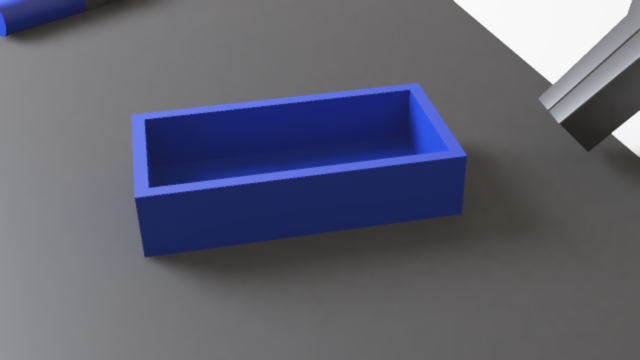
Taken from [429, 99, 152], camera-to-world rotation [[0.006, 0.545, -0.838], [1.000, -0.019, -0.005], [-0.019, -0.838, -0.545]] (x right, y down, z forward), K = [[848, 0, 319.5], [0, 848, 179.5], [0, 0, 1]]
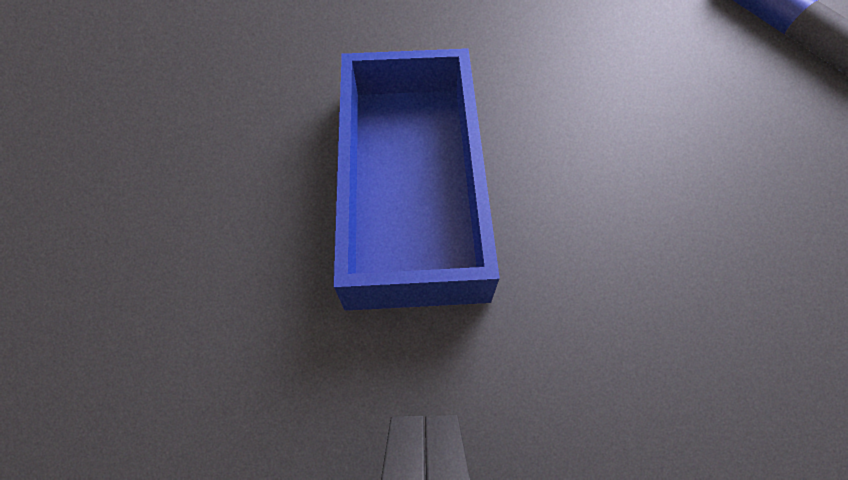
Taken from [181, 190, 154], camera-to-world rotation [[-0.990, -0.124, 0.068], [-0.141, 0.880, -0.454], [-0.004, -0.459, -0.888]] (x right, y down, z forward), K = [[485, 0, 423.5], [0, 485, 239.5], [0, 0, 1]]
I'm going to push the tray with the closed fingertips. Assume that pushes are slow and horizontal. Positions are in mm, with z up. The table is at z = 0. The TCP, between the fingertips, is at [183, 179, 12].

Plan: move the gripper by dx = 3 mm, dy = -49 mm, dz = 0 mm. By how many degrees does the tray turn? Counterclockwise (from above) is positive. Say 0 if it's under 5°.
0
